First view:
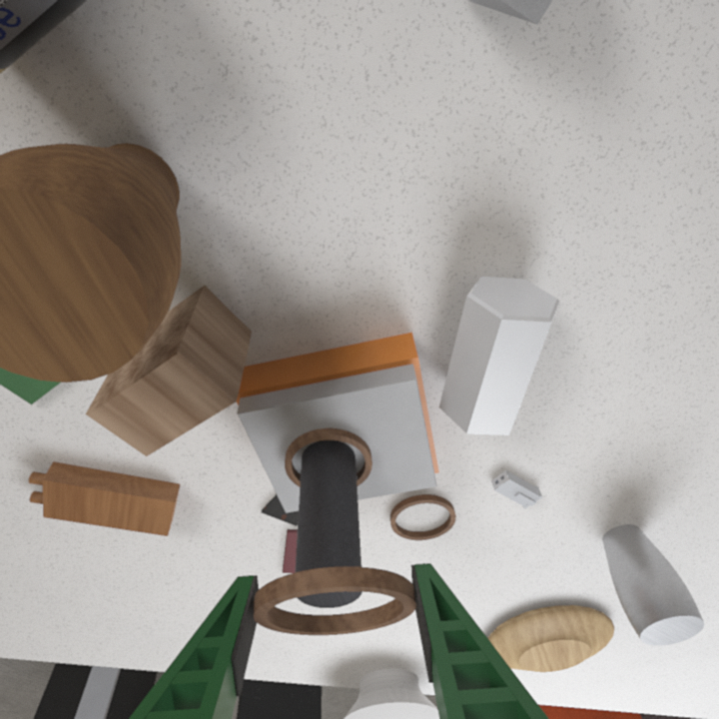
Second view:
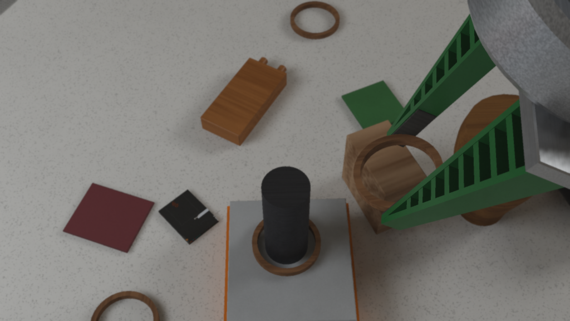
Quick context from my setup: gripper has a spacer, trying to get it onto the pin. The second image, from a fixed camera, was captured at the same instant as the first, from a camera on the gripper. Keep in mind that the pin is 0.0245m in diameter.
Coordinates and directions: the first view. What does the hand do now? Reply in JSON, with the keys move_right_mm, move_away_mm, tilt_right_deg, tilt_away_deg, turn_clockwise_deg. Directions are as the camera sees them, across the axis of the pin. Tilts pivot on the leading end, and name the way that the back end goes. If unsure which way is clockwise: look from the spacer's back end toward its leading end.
{"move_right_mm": -1.9, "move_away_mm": 51.8, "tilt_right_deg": -2, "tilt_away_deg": -12, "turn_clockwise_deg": 0}
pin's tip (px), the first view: (328, 590)
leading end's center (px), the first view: (335, 594)
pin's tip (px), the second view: (285, 186)
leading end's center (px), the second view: (398, 175)
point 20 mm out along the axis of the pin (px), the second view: (285, 163)
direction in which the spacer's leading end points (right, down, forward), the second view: [0.21, 0.57, 0.79]
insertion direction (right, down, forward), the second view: [0.01, 0.58, 0.82]
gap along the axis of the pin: 29.7 mm
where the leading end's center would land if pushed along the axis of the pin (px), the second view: (390, 209)
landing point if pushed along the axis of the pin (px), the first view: (334, 497)
